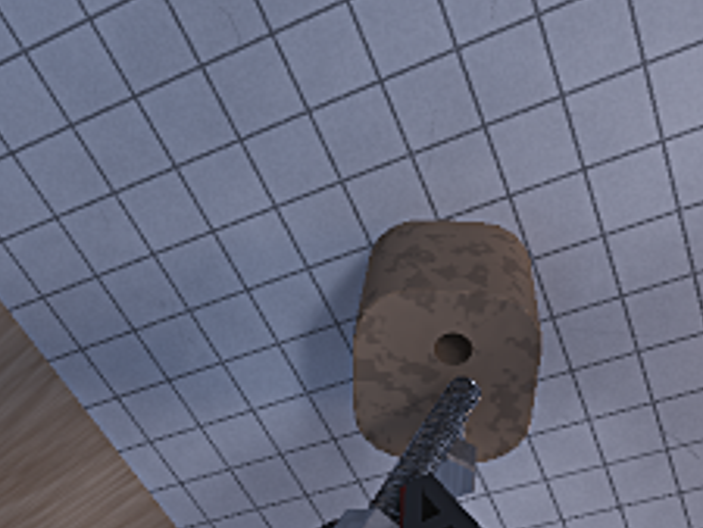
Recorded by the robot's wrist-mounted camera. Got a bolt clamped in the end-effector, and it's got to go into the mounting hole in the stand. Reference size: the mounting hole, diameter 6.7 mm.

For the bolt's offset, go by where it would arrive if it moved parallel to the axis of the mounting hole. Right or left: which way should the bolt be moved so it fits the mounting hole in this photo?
left
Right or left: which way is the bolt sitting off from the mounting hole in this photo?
right
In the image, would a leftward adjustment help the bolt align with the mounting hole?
Yes
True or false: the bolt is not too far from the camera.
False
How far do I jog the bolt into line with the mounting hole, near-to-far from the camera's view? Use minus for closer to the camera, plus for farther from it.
-6 mm
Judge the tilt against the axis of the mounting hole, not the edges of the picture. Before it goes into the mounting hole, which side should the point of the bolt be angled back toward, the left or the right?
It should be angled back toward the left.
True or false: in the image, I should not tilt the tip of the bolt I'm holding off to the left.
False
